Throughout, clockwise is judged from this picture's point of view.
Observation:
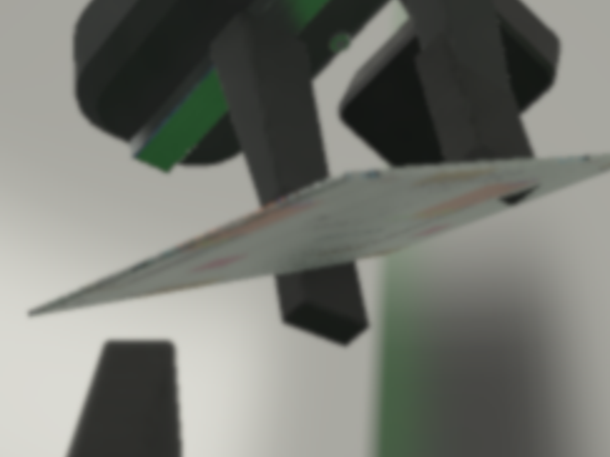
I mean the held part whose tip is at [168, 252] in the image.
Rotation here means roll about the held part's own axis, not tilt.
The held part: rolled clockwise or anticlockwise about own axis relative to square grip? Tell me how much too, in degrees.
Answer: Clockwise, 18 deg
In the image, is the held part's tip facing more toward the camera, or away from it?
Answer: Toward
